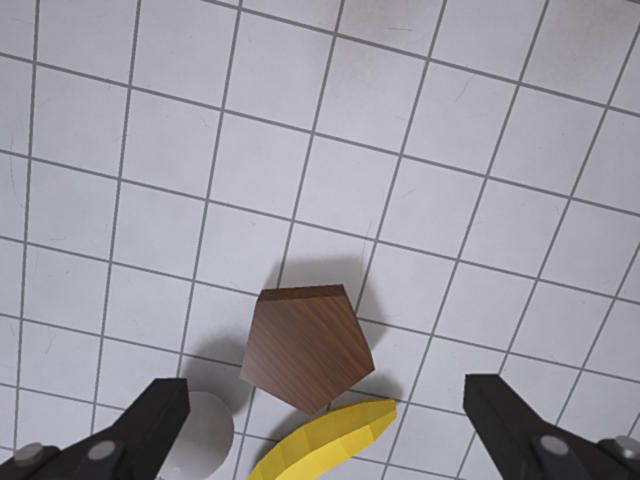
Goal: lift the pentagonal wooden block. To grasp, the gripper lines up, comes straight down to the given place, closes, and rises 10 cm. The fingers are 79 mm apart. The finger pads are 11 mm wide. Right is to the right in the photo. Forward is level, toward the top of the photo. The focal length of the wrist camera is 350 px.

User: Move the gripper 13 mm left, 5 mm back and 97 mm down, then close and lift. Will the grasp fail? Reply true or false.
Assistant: false
